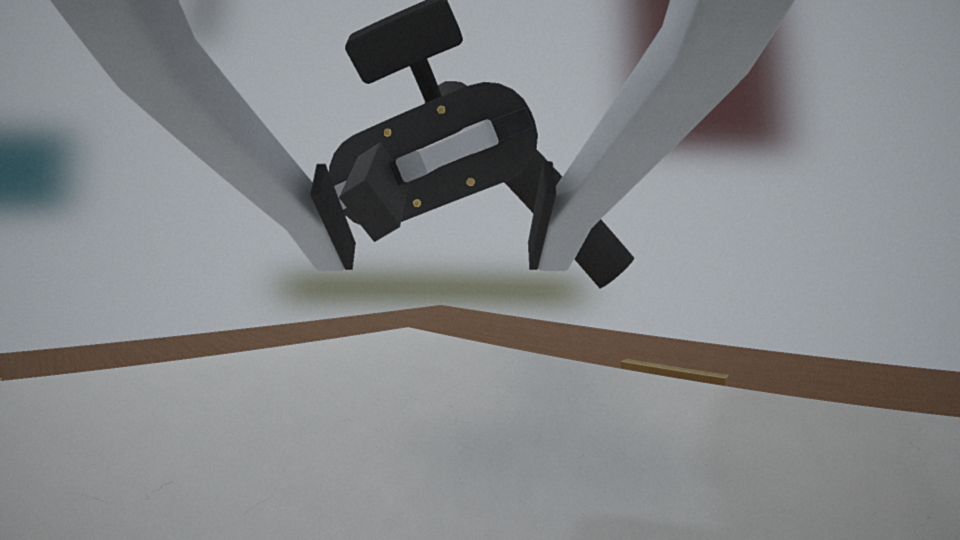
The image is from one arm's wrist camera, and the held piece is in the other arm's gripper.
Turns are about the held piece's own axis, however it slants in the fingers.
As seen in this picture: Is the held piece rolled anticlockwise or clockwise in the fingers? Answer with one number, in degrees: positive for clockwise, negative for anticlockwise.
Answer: -9.0

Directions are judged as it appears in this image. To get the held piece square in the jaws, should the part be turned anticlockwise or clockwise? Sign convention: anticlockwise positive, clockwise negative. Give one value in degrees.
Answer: -9.0

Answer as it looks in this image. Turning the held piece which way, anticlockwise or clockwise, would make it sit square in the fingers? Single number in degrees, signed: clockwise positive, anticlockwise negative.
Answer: +9.0

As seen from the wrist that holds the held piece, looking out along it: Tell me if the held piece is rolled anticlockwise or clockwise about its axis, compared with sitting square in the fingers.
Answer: clockwise
